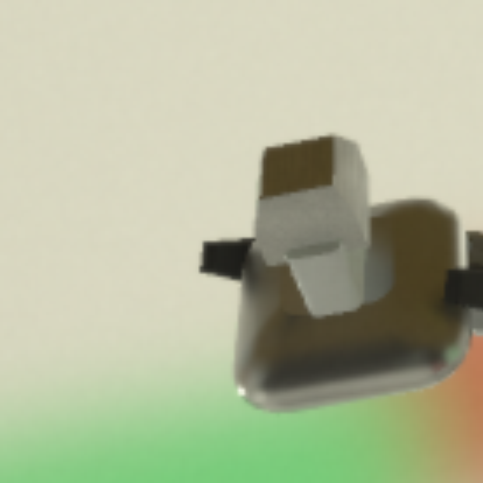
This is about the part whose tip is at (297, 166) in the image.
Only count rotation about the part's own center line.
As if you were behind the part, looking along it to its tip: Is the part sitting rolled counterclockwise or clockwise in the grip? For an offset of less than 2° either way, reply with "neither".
Clockwise
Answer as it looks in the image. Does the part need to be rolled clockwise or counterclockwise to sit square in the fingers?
Clockwise
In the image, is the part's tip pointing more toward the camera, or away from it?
Toward
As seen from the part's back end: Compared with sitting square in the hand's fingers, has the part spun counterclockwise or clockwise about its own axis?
Clockwise
